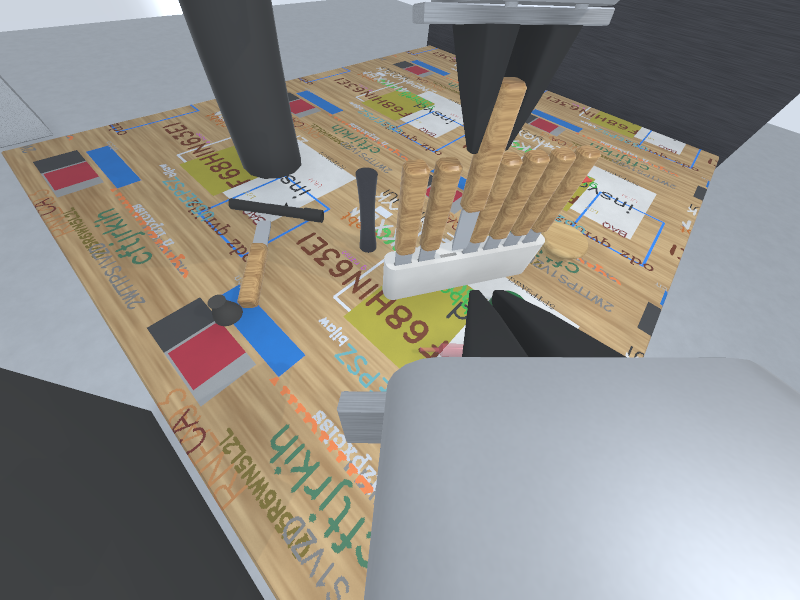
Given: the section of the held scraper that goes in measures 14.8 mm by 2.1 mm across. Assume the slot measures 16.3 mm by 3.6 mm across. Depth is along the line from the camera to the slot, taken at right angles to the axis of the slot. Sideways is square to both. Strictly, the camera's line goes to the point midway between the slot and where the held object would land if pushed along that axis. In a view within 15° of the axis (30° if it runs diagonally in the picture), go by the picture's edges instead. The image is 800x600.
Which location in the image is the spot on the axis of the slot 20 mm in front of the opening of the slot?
(453, 239)
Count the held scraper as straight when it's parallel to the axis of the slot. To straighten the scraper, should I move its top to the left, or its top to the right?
Top to the right
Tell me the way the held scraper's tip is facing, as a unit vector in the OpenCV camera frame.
[-0.05, 0.59, 0.81]
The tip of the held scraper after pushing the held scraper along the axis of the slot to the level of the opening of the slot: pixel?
(453, 263)
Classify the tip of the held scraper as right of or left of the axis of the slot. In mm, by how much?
Right, 7.0 mm
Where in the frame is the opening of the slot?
(448, 255)
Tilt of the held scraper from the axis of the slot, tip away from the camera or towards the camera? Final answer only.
Towards
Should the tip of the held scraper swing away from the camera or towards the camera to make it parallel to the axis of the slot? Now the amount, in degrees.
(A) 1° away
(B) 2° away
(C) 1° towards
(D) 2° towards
B
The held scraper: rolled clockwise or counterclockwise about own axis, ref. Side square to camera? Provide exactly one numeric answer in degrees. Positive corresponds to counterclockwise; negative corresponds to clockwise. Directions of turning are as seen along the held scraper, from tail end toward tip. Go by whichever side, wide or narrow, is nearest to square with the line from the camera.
36
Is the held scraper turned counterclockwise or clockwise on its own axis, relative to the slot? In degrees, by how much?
0°
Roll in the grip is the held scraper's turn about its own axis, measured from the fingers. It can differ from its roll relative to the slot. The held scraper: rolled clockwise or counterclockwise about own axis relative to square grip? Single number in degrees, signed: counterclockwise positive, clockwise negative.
0
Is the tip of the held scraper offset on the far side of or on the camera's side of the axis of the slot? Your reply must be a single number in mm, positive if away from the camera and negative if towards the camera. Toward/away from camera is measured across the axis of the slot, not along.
-8.2
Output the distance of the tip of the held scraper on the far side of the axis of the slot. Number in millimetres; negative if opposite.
-8.2
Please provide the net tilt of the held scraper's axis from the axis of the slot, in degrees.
4°
